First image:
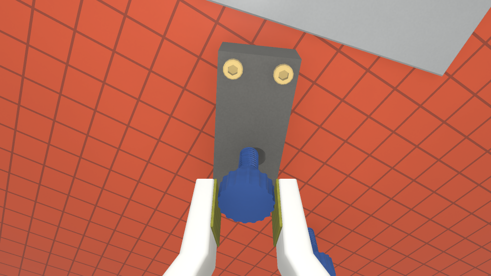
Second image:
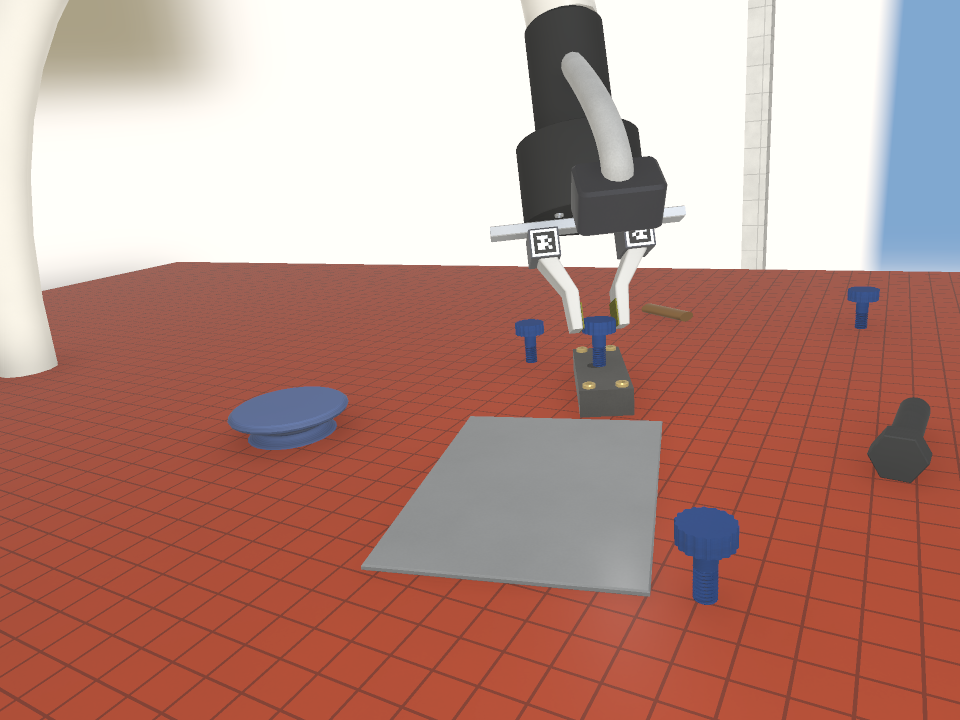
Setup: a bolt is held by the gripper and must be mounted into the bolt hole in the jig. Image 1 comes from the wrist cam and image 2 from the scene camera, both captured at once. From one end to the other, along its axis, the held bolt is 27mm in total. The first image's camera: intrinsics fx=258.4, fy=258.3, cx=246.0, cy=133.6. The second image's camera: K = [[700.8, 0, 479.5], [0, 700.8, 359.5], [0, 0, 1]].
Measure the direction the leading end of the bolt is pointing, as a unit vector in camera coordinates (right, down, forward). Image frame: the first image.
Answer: [0.05, -0.54, 0.84]
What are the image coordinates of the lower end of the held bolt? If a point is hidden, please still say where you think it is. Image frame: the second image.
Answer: (599, 365)
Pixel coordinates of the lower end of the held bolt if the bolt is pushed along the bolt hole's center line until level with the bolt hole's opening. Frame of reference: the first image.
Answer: (249, 153)
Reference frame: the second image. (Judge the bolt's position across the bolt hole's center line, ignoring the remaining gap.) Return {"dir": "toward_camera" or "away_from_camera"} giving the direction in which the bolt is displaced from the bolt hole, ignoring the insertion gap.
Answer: {"dir": "toward_camera"}
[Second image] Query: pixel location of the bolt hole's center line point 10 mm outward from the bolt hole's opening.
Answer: (594, 348)
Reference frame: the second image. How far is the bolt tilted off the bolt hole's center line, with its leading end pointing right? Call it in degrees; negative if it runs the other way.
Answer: -1
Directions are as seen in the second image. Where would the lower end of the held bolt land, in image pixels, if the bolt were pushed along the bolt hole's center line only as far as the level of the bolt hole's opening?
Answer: (599, 365)
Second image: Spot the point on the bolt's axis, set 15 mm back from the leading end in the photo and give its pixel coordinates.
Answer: (598, 340)
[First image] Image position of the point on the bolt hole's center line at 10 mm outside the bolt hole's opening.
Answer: (255, 171)
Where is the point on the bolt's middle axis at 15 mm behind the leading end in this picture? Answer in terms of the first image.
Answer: (247, 178)
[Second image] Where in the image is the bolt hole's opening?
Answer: (594, 365)
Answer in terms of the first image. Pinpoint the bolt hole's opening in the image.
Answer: (254, 156)
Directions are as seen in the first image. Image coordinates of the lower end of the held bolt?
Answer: (249, 154)
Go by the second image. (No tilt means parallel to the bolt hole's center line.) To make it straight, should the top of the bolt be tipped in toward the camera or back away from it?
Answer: It should be tipped 2 degrees in toward the camera.
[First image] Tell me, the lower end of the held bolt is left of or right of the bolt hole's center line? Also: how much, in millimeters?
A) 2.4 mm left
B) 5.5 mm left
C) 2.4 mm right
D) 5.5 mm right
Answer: A
